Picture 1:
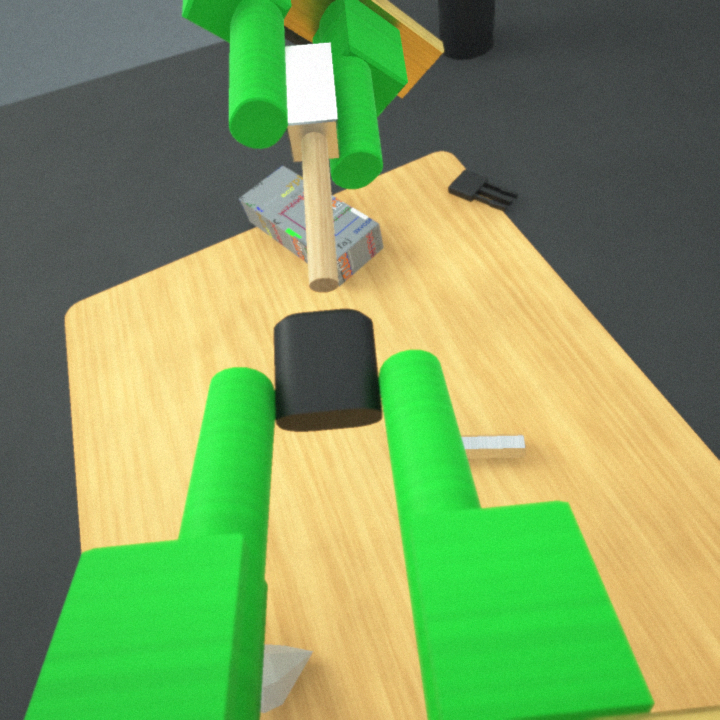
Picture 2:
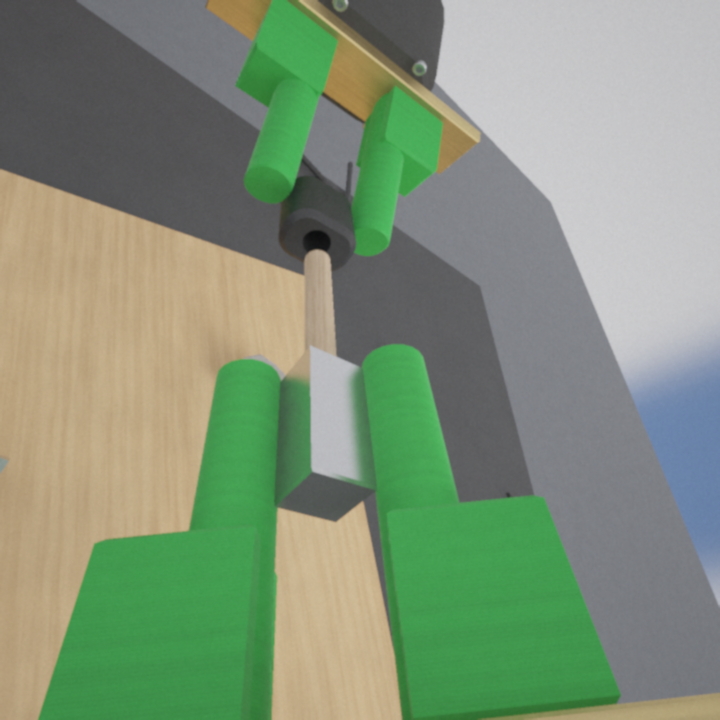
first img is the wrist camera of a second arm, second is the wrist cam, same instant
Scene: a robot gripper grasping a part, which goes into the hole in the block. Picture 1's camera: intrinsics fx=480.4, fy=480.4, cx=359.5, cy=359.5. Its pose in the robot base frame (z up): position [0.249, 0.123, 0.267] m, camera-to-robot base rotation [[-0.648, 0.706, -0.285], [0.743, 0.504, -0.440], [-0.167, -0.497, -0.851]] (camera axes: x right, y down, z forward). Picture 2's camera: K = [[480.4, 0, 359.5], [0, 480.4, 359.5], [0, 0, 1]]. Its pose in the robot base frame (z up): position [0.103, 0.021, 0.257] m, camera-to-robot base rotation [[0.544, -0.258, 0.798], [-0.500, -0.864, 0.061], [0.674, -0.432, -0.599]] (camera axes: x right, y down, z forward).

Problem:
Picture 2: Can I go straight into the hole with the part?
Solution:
Yes. It's lined up and straight, so guide it straight in.
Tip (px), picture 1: (323, 285)
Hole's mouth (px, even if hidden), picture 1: (326, 322)
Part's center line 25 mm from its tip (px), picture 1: (318, 199)
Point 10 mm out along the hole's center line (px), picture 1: (323, 283)
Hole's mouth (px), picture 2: (316, 242)
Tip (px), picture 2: (317, 261)
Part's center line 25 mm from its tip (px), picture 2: (319, 319)
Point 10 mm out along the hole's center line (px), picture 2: (317, 261)
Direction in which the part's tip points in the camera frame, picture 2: [-0.08, -0.70, 0.71]
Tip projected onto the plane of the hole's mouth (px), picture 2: (316, 242)
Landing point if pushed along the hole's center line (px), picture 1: (326, 322)
